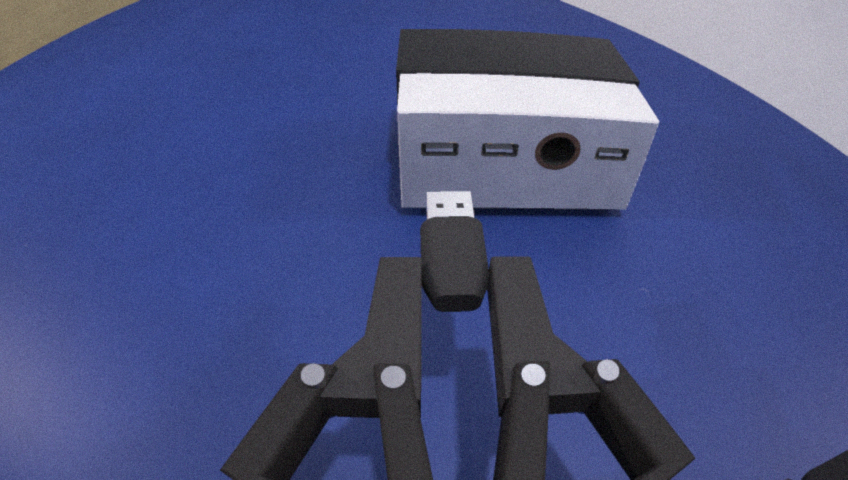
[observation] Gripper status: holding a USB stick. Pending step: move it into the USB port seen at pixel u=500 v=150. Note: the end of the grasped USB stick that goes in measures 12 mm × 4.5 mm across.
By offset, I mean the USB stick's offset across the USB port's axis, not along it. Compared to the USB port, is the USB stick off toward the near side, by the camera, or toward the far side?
Toward the near side, 17.0 mm.
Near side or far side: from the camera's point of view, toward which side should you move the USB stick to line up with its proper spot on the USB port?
Far side
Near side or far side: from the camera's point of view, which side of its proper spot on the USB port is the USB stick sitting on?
Near side
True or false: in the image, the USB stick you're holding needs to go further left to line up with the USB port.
False
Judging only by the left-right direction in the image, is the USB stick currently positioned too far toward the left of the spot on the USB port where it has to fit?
Yes
